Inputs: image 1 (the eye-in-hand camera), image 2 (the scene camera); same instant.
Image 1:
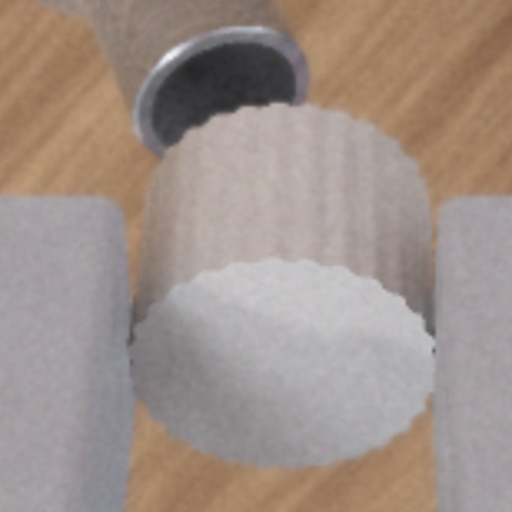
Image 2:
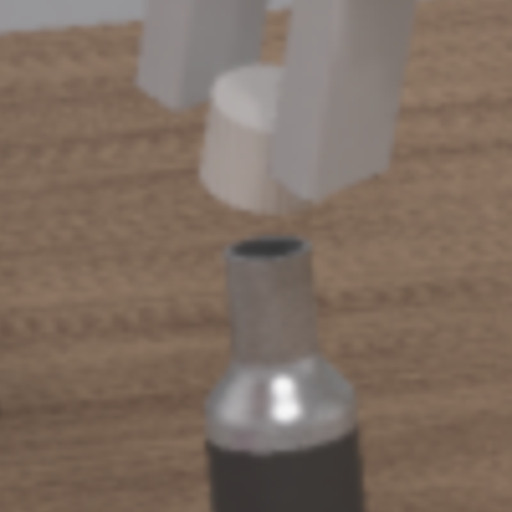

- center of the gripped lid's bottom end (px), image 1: (287, 211)
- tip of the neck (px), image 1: (224, 101)
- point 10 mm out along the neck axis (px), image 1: (265, 188)
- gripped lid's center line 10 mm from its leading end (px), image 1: (284, 309)
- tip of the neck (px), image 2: (267, 247)
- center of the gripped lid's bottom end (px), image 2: (264, 179)
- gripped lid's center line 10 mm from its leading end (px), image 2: (272, 128)
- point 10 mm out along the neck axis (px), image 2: (262, 189)
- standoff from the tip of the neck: 11 mm
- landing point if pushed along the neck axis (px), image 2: (270, 243)
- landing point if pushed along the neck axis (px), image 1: (241, 115)
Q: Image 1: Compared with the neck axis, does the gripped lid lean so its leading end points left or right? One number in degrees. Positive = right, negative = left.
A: 19
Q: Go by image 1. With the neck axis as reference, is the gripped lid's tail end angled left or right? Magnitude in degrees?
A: 19° left
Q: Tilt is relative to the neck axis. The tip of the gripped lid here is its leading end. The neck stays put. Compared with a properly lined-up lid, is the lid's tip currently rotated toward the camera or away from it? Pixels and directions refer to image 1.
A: The tip is rotated 9° away from the camera.
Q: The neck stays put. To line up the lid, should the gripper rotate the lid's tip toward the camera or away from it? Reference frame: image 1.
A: Rotate the tip 9° toward the camera.
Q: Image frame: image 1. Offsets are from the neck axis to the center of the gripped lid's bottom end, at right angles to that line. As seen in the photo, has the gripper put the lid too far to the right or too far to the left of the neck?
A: It has put it too far to the right.
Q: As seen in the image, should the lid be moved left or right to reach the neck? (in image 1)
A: Left
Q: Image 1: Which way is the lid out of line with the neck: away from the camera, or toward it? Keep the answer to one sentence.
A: It is out of line away from the camera.
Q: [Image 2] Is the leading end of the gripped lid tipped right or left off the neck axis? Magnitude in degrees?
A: 11° left
